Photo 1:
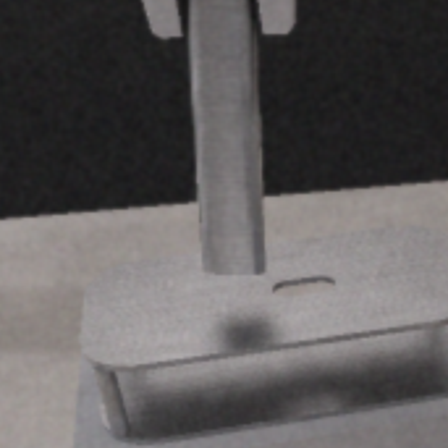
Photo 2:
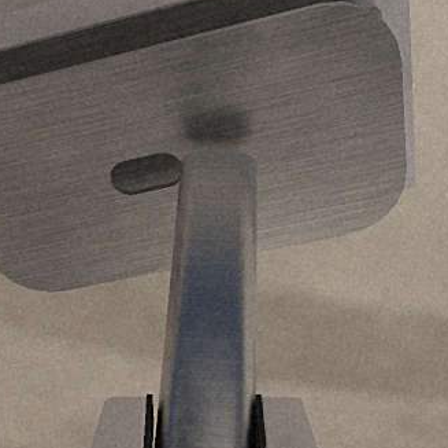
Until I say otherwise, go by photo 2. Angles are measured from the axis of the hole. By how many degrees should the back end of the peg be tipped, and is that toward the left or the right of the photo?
3°, toward the right.
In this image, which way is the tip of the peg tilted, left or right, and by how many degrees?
Right, 3 degrees
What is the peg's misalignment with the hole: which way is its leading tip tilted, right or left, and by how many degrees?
Right, 3 degrees
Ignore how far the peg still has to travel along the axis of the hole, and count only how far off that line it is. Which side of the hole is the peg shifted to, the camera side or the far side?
The camera side, 7.6 mm.
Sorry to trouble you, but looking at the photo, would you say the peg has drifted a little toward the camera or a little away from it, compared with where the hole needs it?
toward
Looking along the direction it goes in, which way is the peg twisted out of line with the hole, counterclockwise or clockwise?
It's twisted 14° clockwise out of line.
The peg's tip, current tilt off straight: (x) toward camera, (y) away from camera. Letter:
x
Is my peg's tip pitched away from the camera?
No.
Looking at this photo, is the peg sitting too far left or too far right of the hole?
It's sitting too far right.
